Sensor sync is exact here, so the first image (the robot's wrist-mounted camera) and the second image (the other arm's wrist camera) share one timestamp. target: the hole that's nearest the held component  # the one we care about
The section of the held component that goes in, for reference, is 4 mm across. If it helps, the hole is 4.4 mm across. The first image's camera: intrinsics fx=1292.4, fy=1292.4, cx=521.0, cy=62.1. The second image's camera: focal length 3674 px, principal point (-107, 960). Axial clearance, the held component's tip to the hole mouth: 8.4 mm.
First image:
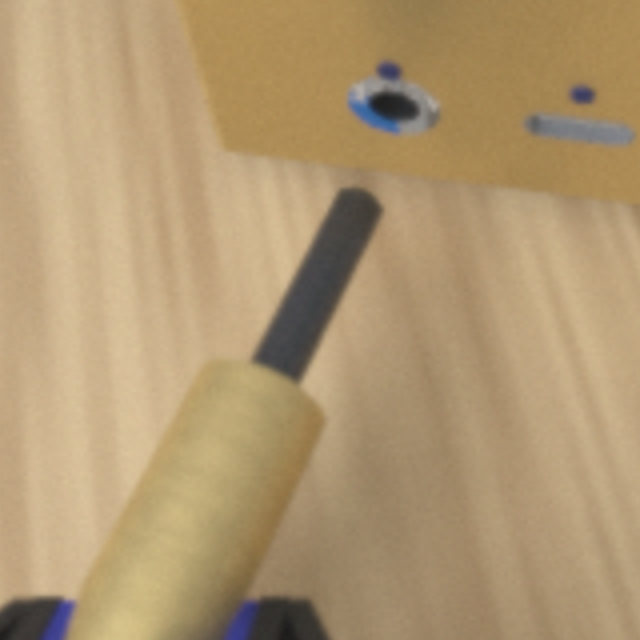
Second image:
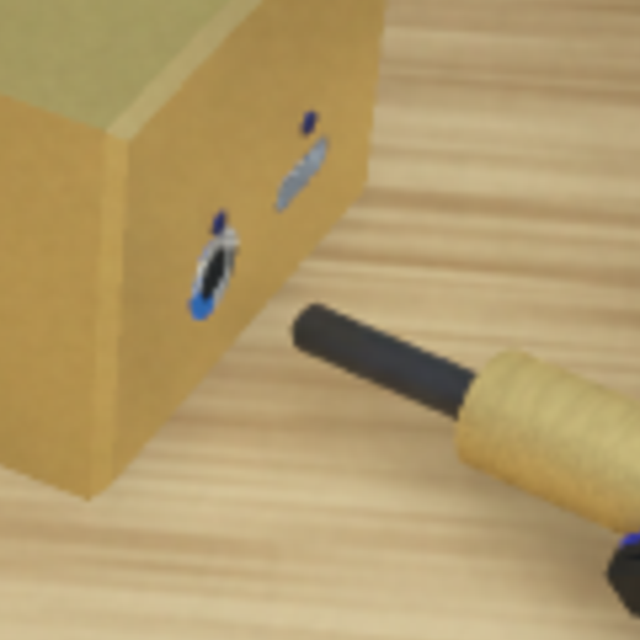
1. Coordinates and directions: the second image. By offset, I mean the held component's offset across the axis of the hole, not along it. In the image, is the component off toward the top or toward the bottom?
Bottom
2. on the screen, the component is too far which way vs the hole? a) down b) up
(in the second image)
a
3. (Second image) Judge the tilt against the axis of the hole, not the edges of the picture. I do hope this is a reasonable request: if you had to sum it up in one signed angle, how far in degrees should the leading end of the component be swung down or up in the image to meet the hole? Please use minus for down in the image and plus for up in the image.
-3°
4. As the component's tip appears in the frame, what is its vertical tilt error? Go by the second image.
Tip tilted up
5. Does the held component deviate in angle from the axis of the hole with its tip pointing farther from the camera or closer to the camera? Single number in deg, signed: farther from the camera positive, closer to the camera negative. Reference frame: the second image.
11
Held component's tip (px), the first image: (362, 198)
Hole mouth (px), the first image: (394, 106)
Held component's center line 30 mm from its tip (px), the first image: (180, 562)
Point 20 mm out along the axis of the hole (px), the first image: (338, 329)
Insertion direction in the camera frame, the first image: [0.14, -0.79, 0.60]
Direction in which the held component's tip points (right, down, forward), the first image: [0.31, -0.70, 0.64]
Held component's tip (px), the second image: (301, 324)
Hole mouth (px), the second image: (213, 274)
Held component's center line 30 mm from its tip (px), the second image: (624, 465)
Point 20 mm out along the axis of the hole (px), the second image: (441, 357)
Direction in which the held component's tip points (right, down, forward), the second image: [-0.75, -0.44, 0.50]
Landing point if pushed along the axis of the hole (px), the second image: (207, 289)
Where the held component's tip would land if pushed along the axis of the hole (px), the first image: (384, 111)
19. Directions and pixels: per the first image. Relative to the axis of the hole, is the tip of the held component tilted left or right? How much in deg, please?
Right, 11°
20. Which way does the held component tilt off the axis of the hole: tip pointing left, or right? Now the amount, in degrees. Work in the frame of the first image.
Right, 11°
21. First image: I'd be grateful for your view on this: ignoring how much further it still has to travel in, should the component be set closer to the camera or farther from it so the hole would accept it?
closer
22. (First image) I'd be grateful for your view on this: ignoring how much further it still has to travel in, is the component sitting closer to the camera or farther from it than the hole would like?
farther
